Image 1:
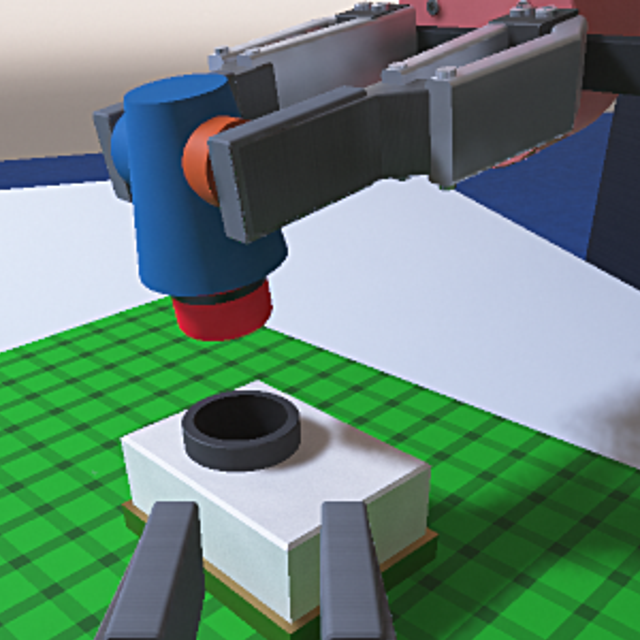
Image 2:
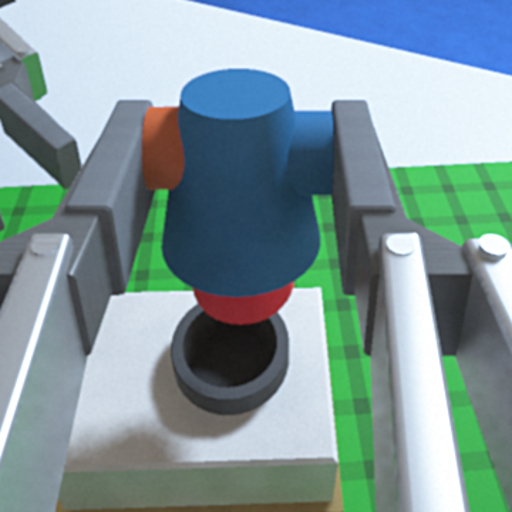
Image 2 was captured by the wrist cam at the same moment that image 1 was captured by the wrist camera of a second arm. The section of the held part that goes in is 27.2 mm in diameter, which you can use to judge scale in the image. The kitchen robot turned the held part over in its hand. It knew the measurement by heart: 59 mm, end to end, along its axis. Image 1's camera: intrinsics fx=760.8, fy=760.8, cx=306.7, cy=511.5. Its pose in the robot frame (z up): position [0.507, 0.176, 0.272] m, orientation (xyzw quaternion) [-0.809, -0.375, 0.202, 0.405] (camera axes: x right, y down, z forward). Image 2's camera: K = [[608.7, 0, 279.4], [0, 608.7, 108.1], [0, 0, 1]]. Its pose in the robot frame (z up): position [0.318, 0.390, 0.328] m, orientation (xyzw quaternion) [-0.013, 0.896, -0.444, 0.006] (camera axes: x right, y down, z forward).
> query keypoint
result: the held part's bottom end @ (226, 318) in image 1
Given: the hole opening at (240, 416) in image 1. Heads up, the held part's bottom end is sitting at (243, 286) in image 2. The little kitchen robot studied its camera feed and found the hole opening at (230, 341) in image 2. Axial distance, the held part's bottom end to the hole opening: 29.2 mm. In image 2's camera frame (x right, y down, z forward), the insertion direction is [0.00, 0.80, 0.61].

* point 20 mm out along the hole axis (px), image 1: (235, 355)
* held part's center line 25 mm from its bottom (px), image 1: (207, 231)
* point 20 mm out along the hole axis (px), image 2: (226, 301)
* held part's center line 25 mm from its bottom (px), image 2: (240, 212)
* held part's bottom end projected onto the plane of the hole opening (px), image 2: (246, 346)
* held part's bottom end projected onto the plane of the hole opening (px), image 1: (234, 409)
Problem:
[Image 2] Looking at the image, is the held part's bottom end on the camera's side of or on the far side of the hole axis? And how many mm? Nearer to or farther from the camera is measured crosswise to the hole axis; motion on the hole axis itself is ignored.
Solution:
2 mm to the camera's side
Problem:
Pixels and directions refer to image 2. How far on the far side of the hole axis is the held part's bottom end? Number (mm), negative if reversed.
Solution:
-2
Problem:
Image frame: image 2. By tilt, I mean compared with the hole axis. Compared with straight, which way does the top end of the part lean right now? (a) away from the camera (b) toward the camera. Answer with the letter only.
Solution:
a
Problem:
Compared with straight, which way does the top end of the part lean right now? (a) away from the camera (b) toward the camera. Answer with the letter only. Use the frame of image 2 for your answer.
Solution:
a
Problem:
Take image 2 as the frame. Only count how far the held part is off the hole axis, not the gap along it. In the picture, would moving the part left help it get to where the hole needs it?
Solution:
Yes
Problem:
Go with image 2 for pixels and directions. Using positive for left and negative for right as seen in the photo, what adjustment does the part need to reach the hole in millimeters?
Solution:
+5 mm
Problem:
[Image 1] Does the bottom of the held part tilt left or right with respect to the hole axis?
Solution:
right
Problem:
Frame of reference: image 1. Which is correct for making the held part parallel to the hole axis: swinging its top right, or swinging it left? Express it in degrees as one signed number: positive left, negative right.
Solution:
-7
